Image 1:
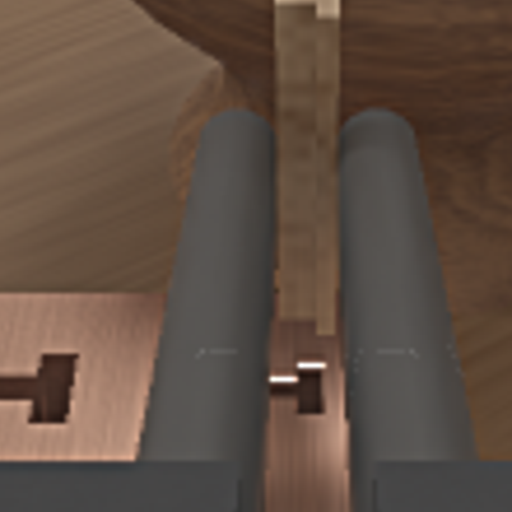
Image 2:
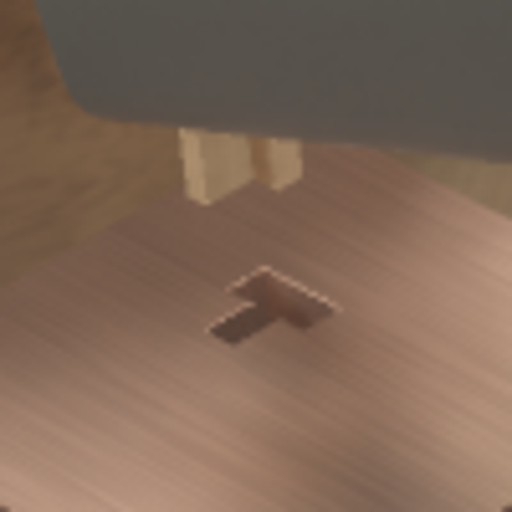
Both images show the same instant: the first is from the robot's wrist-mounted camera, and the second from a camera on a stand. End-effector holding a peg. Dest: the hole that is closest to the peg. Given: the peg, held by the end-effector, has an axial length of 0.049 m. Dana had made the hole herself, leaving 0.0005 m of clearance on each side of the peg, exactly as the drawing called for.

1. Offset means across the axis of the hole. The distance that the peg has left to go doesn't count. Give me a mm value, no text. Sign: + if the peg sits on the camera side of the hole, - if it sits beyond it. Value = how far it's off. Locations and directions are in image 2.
-4.1
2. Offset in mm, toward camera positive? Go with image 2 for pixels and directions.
-4.1 mm
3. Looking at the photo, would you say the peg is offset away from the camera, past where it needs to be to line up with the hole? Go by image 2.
Yes
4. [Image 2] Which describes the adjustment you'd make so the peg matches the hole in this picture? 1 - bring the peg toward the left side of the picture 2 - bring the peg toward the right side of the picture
2
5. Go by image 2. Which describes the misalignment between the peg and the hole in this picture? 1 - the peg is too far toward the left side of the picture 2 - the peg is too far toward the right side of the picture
1
